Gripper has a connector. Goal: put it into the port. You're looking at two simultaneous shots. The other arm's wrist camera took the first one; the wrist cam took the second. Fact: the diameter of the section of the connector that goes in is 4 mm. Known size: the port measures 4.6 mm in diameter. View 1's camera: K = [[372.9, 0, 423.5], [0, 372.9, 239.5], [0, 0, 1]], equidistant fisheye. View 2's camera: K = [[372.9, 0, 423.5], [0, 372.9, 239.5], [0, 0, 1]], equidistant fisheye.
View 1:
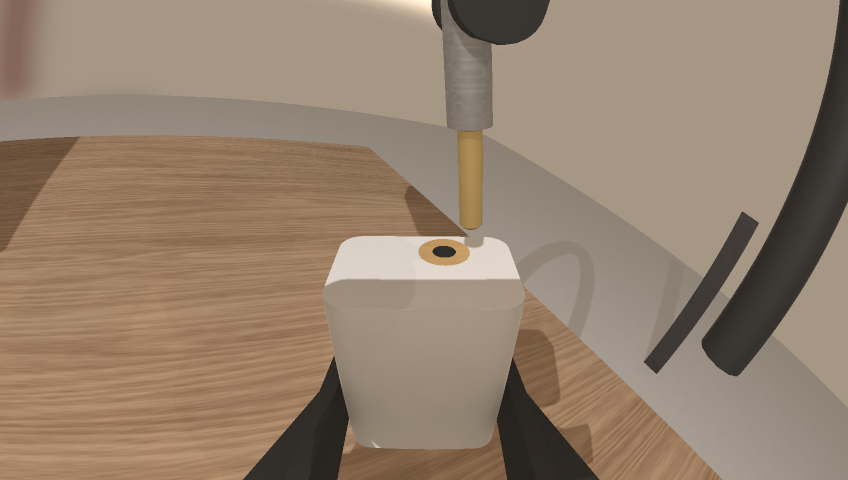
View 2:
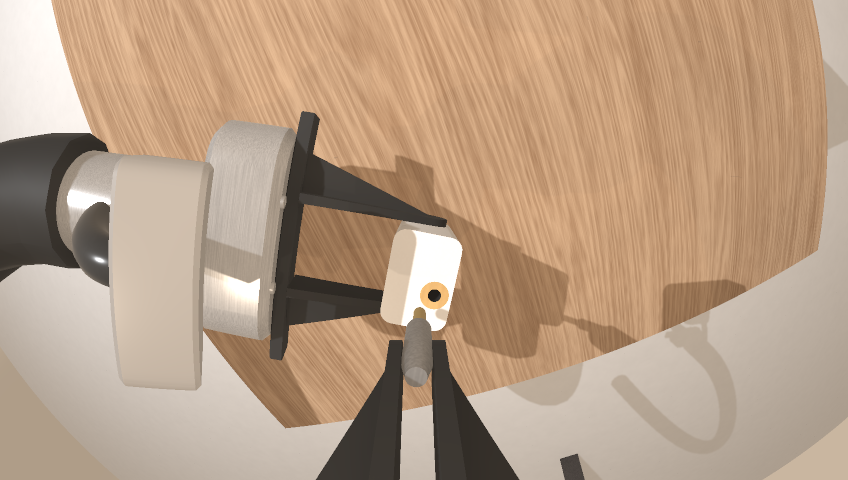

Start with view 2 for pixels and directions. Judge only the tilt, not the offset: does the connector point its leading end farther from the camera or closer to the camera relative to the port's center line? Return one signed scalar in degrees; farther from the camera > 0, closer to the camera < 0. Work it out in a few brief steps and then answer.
If it were straight, the connector would be seen about 20° from end-on
It's seen about 16° from end-on
Its back end leans 20 - 16 = 4° closer to the camera, so its leading end points farther from the camera
Final answer: +4

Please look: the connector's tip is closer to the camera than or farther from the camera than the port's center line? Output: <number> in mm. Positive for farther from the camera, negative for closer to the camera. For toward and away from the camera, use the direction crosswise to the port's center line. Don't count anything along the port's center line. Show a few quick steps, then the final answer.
View 2: leading end at (419, 312), port at (434, 295)
View 1: leading end at (470, 226), port at (444, 251)
Let g be the gap along the axis, d the offset away from view 2's camera, and s the offset to the right in view 2
s ≈ -5.3 mm
In view 2 it looks 5.0 mm out along the axis: 0.3 g + 0.95 d + 0.06 s = 5.0
In view 1 it looks 4.7 mm out along the axis: 0.86 g + 0.16 d + 0.49 s = 4.7
Solving: g = 7.9 mm, d = 3.1 mm
Final answer: +3.1

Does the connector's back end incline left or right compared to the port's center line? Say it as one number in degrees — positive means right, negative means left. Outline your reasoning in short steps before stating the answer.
Leading end at (419, 312)
30 mm back along its center line: (417, 344)
If it were straight, that would be at (419, 352)
The difference has a component of 1.1 px left
At about 3.95 px/mm, that's 1.1 / 3.95 = 0.3 mm
Its back end leans asin(0.3 / 30) = 1° that way, so its leading end points right
Final answer: -1

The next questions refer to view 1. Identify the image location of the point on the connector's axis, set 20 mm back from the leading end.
(469, 112)

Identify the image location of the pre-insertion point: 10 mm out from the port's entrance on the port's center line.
(445, 204)

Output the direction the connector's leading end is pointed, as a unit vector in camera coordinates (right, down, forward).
[0.06, 0.86, 0.51]

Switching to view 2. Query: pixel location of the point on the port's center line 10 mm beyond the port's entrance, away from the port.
(435, 304)

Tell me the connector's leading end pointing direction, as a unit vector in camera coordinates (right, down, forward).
[0.00, -0.08, 1.00]

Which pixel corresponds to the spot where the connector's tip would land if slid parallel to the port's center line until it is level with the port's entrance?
(419, 304)

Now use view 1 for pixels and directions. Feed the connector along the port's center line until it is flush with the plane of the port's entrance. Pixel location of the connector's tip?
(468, 263)
